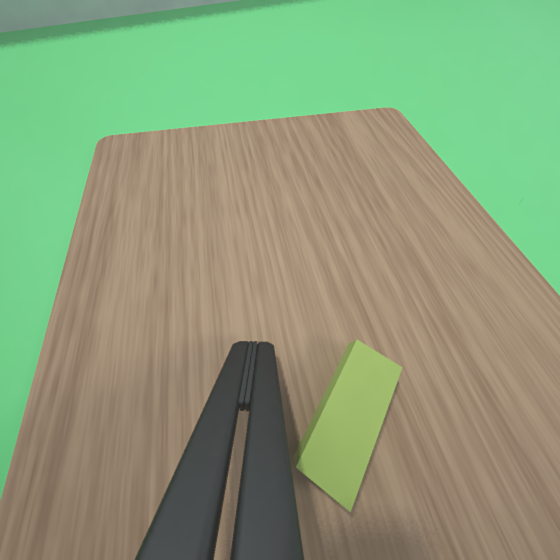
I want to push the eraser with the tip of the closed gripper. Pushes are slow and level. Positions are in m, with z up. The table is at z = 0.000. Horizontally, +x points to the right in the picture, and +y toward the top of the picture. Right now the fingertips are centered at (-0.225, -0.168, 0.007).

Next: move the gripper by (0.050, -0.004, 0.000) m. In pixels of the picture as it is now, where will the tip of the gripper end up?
(367, 354)

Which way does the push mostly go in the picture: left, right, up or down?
right

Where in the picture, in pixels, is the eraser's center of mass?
(349, 410)

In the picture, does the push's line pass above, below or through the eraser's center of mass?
Above it

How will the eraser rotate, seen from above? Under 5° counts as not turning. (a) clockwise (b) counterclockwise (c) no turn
a
